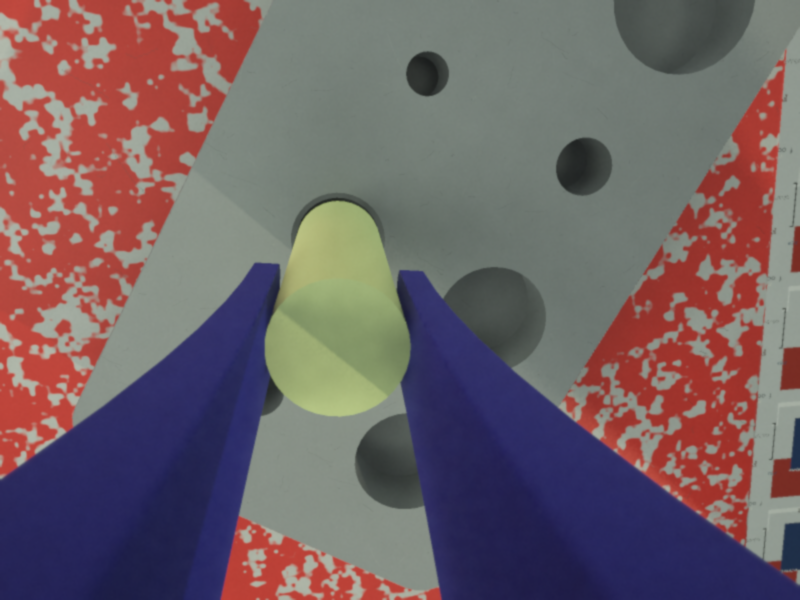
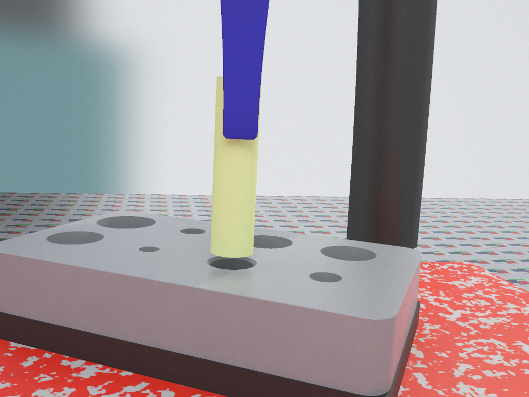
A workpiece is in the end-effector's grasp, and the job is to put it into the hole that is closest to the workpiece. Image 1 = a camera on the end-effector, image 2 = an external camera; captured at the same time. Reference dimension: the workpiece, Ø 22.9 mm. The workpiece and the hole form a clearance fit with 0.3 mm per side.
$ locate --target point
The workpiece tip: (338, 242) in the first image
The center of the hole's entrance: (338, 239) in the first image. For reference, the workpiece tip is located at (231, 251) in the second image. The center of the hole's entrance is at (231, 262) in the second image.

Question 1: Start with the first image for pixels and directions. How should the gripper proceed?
It's lined up and straight, so push it straight in.
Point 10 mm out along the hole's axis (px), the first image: (338, 246)
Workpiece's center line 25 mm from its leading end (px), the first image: (338, 261)
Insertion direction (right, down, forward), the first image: [-0.08, -0.25, 0.96]
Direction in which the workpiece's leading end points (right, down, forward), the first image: [-0.08, -0.26, 0.96]
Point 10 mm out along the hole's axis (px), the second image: (232, 244)
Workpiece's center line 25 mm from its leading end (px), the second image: (233, 205)
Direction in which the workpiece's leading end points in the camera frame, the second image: [-0.05, 0.98, 0.17]
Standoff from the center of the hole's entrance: 5.8 mm
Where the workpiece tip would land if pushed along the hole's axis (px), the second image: (231, 262)
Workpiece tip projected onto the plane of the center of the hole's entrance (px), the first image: (338, 238)
